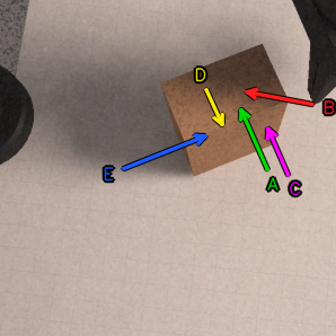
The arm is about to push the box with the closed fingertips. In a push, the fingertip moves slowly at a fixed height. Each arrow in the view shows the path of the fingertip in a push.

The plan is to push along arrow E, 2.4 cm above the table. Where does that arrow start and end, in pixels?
From (123, 168) to (205, 136)

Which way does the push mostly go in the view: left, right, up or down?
right

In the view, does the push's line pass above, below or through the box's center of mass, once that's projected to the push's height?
Through it

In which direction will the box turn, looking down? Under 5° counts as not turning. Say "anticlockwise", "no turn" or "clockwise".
no turn
